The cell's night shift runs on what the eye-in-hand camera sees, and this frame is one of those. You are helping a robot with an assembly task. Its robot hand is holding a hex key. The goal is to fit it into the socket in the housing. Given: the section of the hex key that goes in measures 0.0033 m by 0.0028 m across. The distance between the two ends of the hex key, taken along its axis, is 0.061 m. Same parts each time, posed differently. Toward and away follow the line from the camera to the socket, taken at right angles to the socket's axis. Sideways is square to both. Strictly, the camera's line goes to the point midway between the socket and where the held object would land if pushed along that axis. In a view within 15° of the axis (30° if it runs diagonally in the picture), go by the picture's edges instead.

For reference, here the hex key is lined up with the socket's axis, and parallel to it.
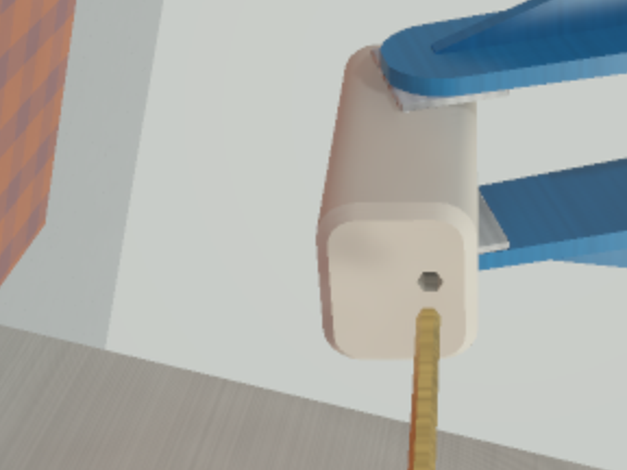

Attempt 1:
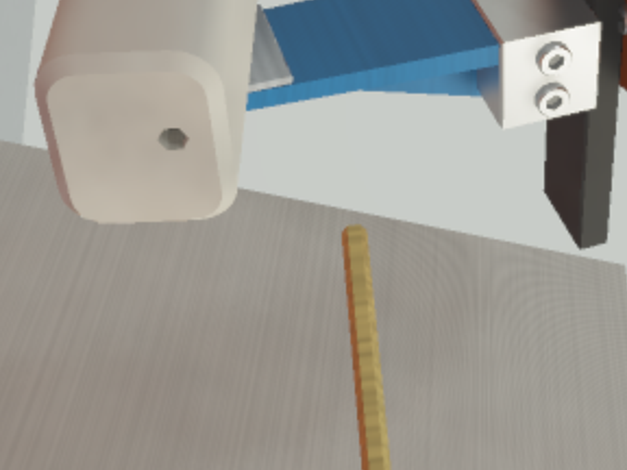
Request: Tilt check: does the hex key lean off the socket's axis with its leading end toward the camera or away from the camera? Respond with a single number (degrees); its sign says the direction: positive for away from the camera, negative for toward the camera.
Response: -11.7

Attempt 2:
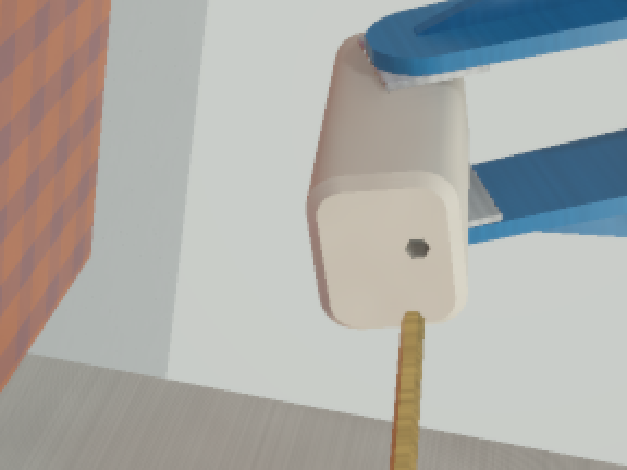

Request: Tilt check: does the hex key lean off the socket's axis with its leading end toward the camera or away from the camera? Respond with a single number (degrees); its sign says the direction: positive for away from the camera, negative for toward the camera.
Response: -0.2

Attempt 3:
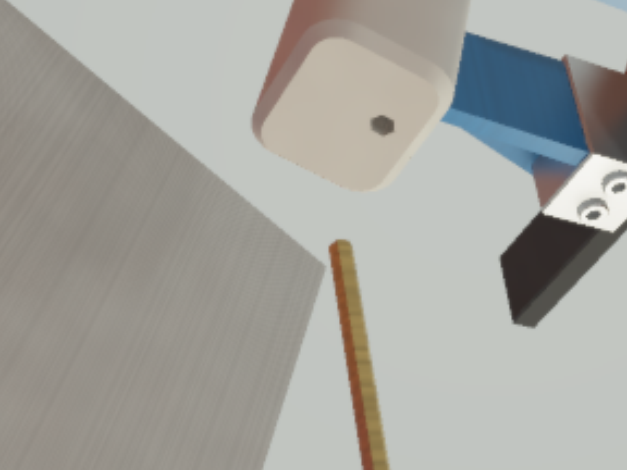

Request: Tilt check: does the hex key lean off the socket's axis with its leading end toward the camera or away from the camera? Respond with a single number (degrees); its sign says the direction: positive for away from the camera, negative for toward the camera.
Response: -5.0

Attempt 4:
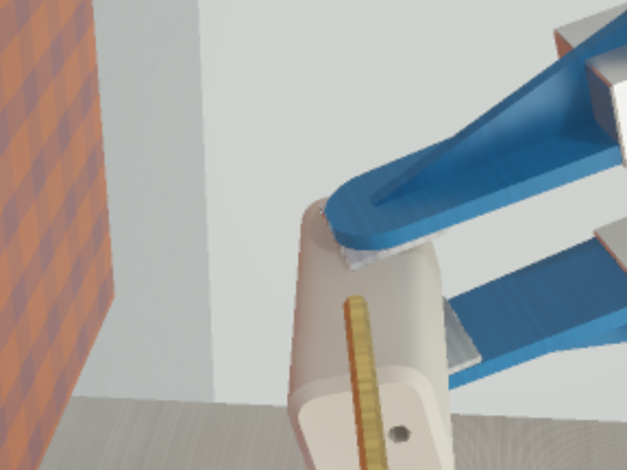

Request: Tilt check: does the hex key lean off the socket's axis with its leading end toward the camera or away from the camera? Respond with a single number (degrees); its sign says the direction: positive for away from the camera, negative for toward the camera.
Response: -1.9

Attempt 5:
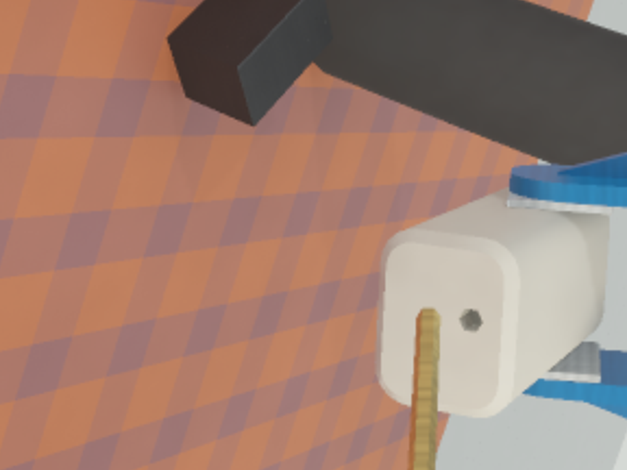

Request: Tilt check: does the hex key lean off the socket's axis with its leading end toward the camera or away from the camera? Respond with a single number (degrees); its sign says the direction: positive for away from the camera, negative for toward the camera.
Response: 3.7

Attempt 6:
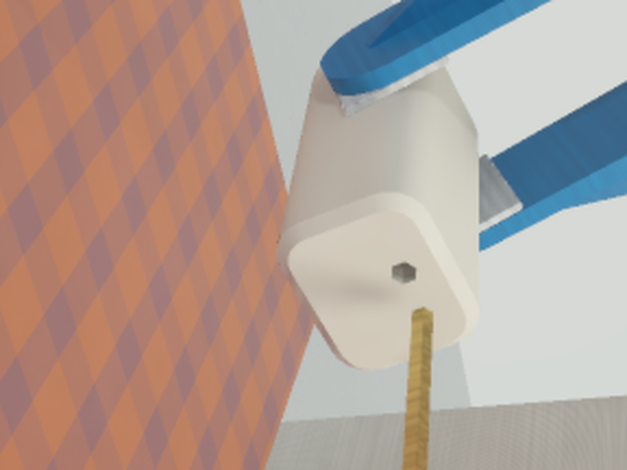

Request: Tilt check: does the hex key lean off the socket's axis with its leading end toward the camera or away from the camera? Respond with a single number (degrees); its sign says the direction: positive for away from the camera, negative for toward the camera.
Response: 0.0

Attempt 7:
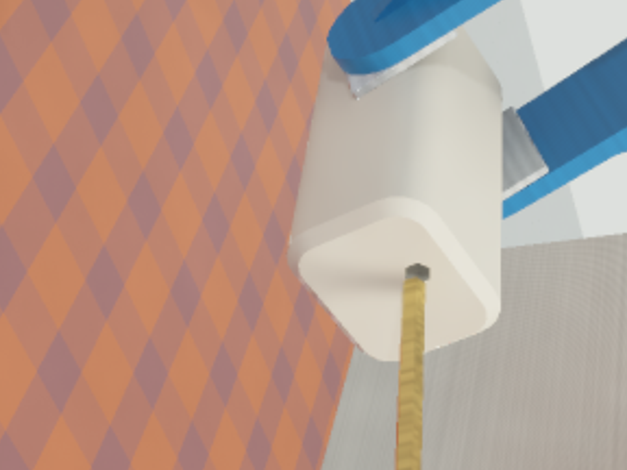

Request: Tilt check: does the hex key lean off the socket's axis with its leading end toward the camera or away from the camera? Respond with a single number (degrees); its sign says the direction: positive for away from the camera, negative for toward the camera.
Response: 1.1
